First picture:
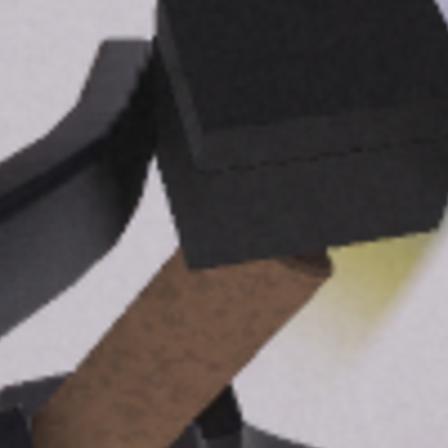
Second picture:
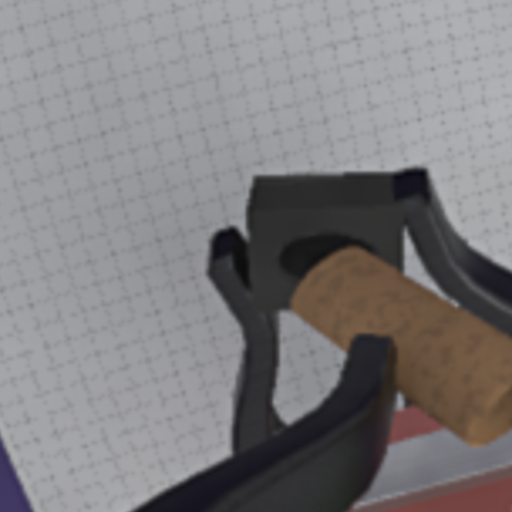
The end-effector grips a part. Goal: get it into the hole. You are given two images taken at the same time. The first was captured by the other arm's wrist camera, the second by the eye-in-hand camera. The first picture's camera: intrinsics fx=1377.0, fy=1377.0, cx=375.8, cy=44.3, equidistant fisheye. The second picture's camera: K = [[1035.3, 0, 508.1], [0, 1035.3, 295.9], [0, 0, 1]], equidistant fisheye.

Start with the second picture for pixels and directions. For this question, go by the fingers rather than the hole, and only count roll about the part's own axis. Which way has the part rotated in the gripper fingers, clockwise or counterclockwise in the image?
Counterclockwise
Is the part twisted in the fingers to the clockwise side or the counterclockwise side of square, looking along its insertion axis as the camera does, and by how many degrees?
the counterclockwise side, 27 degrees
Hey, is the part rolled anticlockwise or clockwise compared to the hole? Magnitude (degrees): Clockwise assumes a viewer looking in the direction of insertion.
Anticlockwise, 28 deg
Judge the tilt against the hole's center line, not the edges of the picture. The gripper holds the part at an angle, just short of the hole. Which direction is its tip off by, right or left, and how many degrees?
Left, 29 degrees
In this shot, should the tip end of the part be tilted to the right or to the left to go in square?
It should be tilted to the right.
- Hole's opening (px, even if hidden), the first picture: [290, 180]
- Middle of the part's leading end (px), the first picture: [280, 232]
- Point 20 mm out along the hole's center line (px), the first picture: [272, 277]
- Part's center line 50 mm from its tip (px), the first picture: [90, 442]
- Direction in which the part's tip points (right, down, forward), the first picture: [0.59, -0.69, -0.42]
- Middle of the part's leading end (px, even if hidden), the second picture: [326, 279]
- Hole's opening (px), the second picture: [326, 260]
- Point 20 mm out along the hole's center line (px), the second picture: [326, 300]
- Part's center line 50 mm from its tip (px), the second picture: [492, 391]
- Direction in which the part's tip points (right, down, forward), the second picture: [-0.63, -0.35, 0.70]
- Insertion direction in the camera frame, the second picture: [-0.16, -0.39, 0.91]
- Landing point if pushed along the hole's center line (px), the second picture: [326, 259]
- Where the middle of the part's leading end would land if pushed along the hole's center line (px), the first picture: [290, 180]
